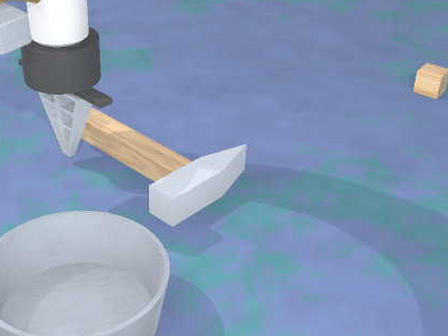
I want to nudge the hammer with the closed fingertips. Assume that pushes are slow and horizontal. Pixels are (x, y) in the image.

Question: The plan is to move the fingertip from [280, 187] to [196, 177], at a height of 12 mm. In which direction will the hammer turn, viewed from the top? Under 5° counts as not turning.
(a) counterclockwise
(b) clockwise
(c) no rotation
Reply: a
